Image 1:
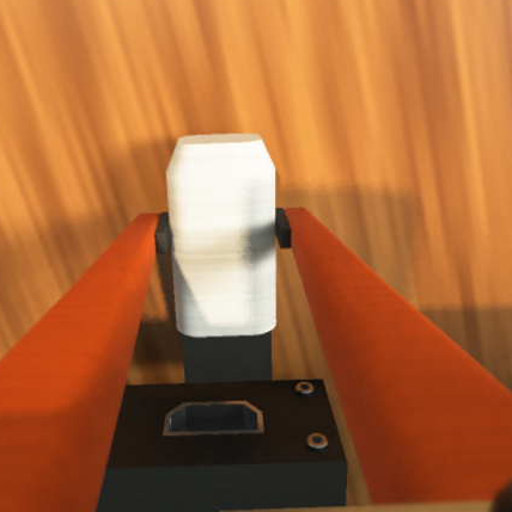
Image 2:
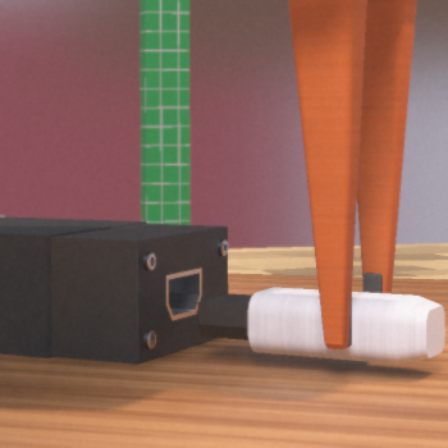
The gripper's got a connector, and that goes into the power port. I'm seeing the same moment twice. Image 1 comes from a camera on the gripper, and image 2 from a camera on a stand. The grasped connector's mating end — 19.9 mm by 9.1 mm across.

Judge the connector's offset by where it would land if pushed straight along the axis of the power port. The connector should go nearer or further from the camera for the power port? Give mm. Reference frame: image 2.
Further, 3.1 mm.

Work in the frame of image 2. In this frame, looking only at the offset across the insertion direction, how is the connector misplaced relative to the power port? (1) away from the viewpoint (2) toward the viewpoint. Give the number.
2
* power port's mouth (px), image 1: (213, 417)
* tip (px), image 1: (228, 371)
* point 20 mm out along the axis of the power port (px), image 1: (210, 342)
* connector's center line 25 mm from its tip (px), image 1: (224, 274)
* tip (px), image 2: (212, 315)
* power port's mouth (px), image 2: (184, 294)
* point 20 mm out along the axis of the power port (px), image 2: (257, 299)
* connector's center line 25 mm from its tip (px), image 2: (308, 322)
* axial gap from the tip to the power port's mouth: 9.4 mm
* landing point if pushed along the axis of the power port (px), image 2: (178, 313)
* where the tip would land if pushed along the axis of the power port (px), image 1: (229, 405)

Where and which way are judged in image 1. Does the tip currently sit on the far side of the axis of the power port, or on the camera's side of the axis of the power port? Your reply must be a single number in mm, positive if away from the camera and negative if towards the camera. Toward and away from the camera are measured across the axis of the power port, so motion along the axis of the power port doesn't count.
4.3

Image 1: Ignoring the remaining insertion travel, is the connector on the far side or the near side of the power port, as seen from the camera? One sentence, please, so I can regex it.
It is on the far side.
